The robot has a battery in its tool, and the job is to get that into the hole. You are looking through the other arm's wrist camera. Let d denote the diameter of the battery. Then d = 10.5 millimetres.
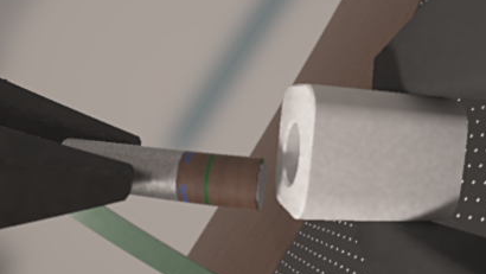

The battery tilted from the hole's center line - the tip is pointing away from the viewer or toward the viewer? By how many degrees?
Toward, 20.1°

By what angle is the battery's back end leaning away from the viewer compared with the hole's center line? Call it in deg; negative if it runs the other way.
20.1

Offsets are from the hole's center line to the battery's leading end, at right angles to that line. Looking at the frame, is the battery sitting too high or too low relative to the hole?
Too low

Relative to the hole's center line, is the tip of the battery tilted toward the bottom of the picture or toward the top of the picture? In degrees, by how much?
Down, 1.7°

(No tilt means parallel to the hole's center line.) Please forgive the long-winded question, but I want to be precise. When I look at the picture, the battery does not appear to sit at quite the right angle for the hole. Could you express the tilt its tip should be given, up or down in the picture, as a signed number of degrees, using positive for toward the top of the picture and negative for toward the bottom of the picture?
+1.7°

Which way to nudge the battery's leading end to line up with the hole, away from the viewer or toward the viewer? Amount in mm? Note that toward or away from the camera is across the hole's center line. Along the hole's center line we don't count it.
Toward, 7.7 mm

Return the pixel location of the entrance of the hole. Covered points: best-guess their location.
(290, 153)

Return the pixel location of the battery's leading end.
(262, 184)

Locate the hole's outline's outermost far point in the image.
(283, 153)

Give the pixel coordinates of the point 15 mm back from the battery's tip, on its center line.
(188, 176)

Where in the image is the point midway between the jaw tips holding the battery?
(136, 164)

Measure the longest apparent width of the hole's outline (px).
63 px

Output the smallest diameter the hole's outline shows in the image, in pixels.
16 px

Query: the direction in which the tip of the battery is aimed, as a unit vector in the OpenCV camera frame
[0.96, 0.07, -0.27]

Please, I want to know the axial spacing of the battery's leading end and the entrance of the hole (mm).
3.2 mm

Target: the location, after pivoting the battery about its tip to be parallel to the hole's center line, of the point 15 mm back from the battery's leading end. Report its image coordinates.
(185, 179)

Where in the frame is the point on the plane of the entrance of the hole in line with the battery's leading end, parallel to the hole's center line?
(278, 185)

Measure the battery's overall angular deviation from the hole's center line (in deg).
20.2°
